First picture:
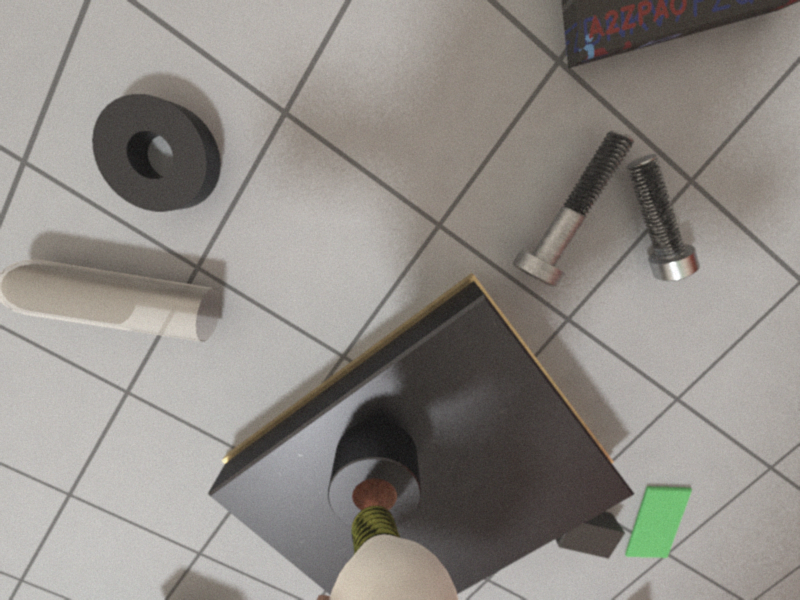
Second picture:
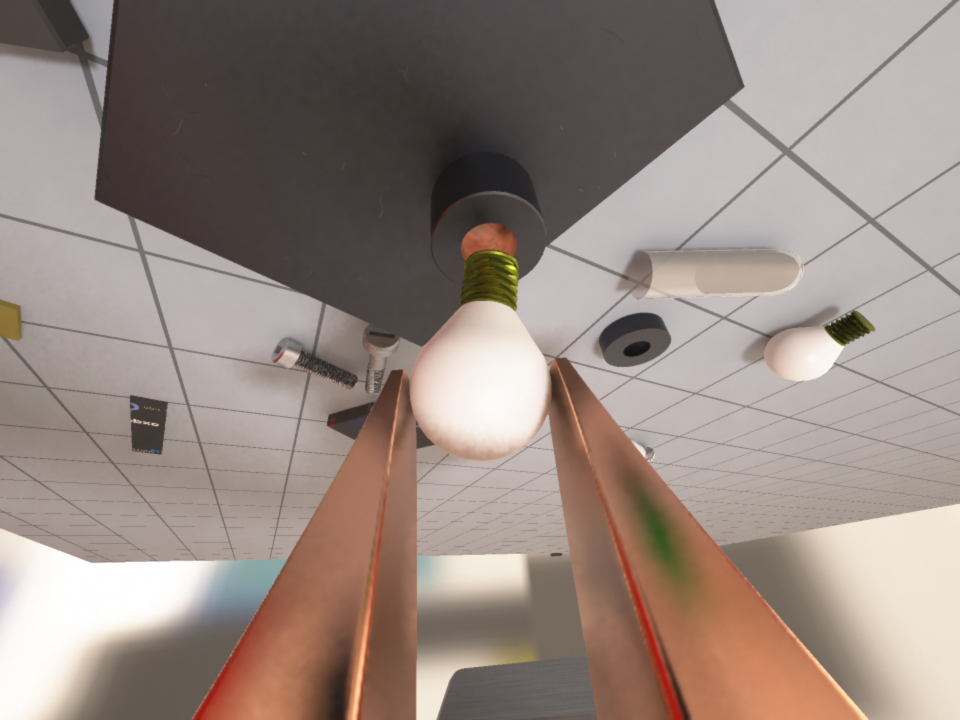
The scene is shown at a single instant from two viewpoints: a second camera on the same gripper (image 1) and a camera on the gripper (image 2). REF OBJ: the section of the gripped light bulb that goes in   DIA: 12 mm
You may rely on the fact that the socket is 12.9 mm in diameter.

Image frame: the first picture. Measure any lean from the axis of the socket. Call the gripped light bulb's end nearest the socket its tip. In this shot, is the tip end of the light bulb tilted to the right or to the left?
It's tilted to the left.
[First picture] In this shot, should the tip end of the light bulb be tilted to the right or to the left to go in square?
It should be tilted to the right.
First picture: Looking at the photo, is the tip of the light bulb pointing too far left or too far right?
It's pointing too far left.
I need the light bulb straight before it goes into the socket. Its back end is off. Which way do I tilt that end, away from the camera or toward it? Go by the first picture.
Away from the camera.
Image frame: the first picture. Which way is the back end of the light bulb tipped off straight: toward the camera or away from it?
The back end is tipped toward the camera.
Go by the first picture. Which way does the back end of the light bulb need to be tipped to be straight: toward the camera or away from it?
The back end needs to be tipped away from the camera.
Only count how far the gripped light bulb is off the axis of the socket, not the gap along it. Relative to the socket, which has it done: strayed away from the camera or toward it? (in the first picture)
away
